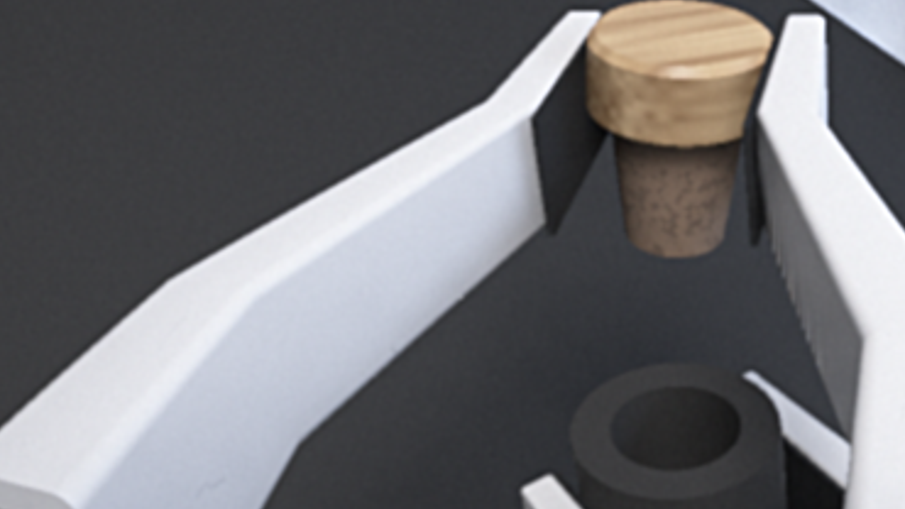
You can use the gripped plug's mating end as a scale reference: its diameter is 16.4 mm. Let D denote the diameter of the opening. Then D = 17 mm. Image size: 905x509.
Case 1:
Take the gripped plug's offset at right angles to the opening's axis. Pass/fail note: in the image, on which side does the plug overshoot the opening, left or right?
Right
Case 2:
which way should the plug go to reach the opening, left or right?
left
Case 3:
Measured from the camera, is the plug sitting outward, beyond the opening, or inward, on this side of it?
Outward
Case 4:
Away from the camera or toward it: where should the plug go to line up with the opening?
Toward it
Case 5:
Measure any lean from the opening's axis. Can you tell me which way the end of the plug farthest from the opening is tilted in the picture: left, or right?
Right
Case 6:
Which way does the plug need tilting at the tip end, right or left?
Right
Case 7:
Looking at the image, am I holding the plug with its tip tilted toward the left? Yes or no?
Yes
